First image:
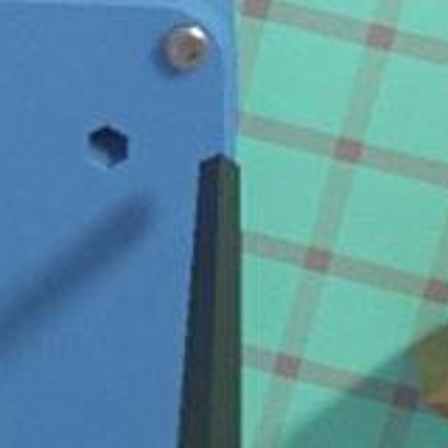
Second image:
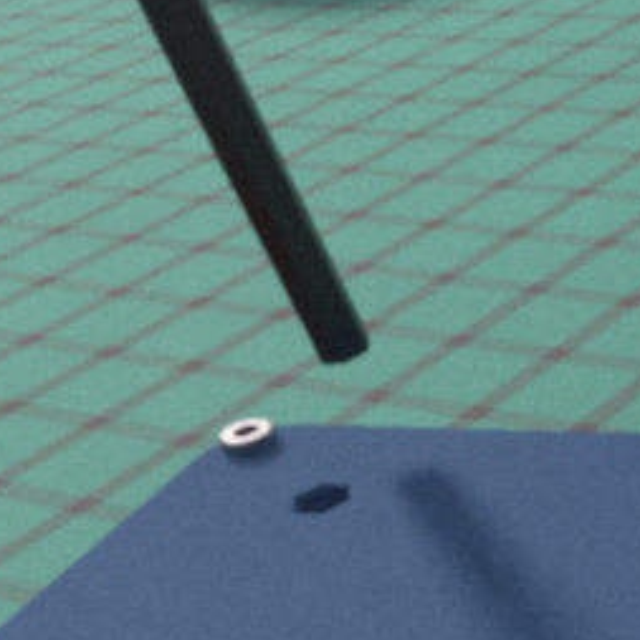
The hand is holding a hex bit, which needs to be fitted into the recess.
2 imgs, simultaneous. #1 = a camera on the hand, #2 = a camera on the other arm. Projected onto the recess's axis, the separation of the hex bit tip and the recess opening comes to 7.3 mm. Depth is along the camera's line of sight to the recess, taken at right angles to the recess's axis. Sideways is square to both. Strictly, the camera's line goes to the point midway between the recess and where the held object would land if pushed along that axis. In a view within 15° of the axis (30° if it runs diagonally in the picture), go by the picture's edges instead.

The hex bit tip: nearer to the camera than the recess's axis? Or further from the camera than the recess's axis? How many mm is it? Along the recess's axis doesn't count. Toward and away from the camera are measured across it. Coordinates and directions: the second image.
10.5 mm further
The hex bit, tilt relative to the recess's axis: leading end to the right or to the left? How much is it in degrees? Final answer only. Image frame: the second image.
7.5 degrees right
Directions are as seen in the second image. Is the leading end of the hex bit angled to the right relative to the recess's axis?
yes
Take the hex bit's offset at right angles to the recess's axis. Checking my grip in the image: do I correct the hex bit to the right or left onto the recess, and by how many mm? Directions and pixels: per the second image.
Left, 5.9 mm
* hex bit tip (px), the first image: (219, 175)
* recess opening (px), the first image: (107, 148)
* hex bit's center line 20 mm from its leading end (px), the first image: (215, 273)
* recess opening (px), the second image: (321, 498)
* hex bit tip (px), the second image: (347, 354)
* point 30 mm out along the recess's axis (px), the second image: (194, 149)
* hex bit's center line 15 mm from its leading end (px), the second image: (267, 192)
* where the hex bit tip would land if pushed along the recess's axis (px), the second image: (373, 429)
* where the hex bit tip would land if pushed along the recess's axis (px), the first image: (218, 137)
